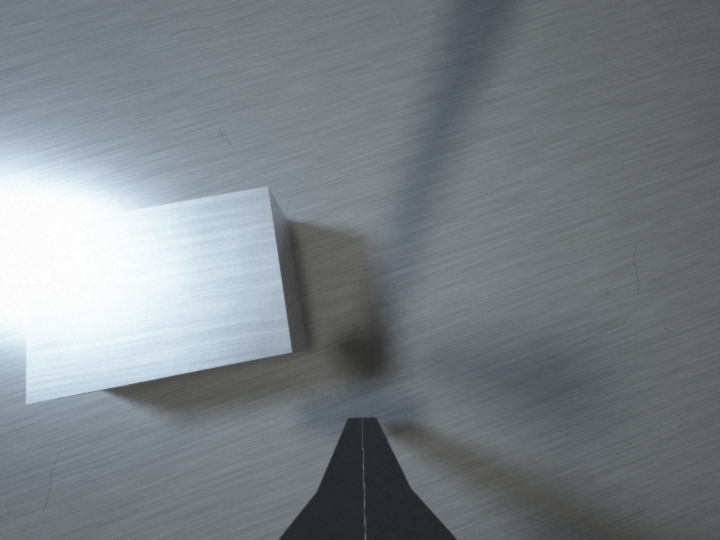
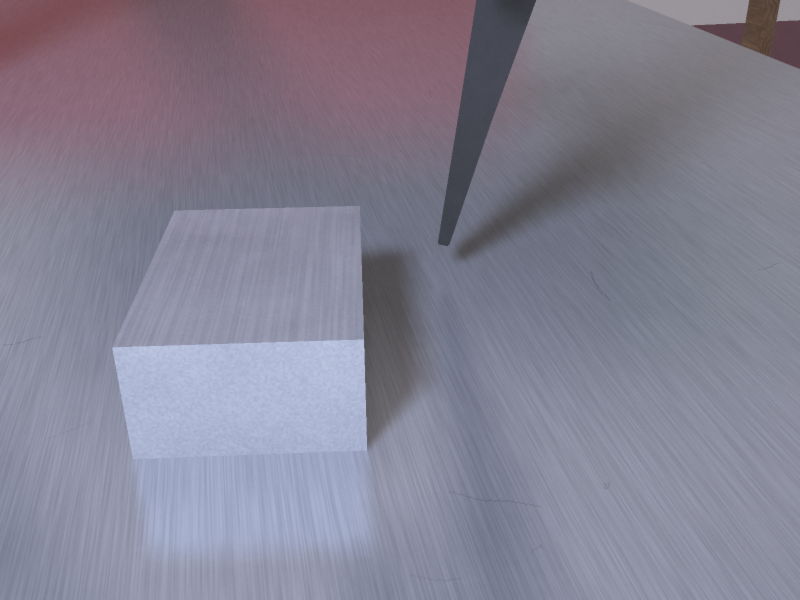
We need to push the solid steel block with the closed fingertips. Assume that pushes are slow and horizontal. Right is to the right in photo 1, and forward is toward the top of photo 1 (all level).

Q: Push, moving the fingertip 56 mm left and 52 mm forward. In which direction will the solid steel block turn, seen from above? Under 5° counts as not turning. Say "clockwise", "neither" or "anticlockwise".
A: anticlockwise

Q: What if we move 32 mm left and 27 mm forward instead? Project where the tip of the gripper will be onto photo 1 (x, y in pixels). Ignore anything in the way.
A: (284, 351)
